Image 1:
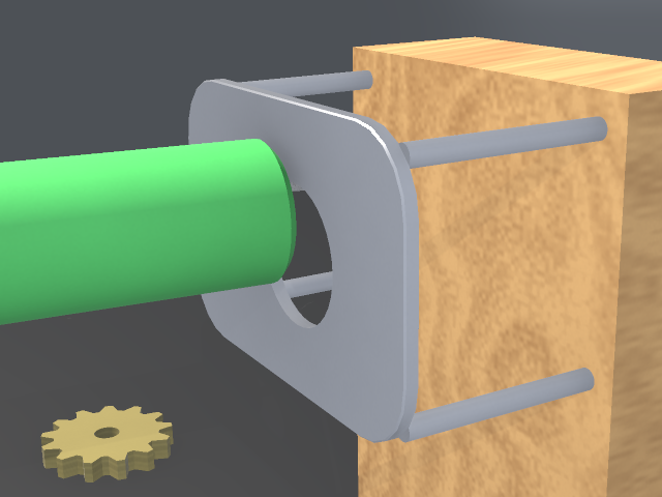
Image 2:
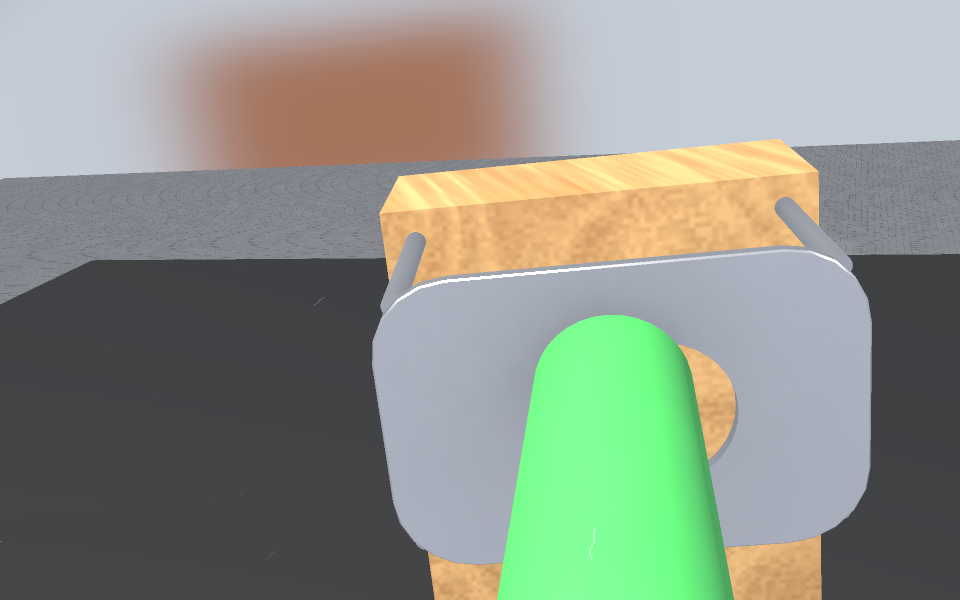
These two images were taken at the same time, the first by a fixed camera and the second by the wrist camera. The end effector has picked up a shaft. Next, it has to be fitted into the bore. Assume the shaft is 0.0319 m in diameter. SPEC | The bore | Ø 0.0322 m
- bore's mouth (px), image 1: [295, 254]
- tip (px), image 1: [270, 210]
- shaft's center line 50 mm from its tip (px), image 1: [41, 238]
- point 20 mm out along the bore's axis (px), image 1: [210, 270]
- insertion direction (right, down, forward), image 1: [0.87, -0.16, 0.47]
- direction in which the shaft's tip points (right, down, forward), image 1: [0.90, -0.13, 0.41]
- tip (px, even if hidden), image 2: [612, 385]
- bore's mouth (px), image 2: [659, 415]
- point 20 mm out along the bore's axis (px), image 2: [671, 461]
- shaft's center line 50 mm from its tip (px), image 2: [613, 511]
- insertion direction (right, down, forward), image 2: [0.04, -0.33, 0.94]
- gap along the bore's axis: 1.1 mm
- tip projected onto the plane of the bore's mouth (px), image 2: [612, 383]
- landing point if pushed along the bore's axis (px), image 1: [275, 209]
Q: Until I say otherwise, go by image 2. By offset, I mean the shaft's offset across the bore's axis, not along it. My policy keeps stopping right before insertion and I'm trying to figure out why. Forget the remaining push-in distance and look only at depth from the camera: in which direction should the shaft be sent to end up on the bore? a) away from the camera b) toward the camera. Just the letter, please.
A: a
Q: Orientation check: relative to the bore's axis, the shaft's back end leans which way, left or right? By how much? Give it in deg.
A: left, 4°
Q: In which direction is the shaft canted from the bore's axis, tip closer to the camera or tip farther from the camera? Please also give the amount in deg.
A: farther, 1°
